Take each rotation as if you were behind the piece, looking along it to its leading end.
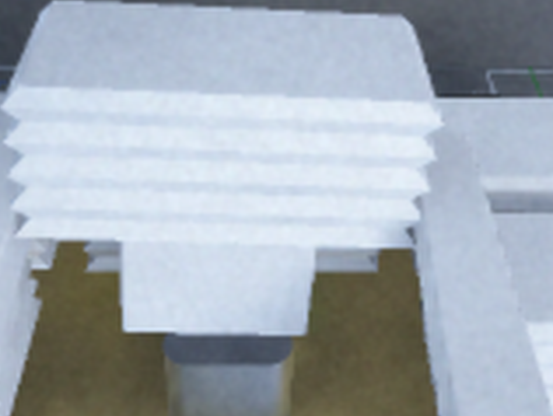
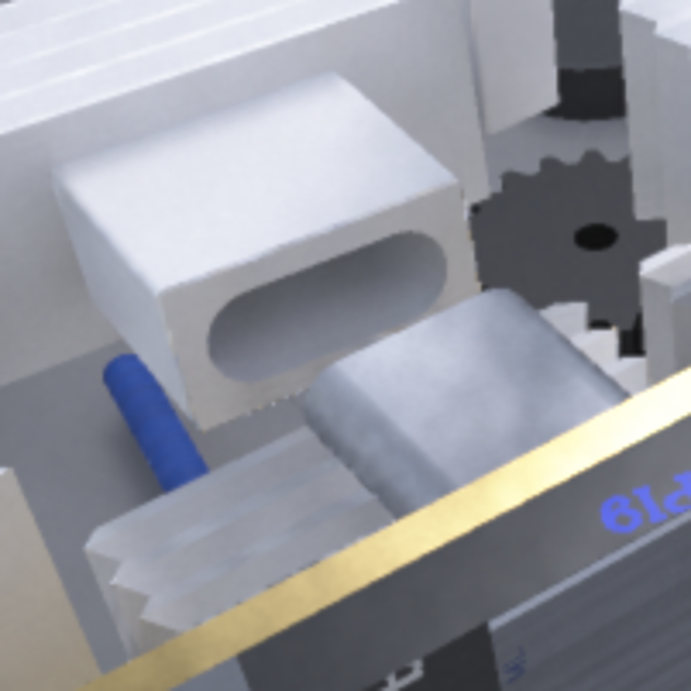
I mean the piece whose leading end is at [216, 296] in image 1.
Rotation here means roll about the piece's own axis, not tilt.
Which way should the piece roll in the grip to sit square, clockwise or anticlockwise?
clockwise

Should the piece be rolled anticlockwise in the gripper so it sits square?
no
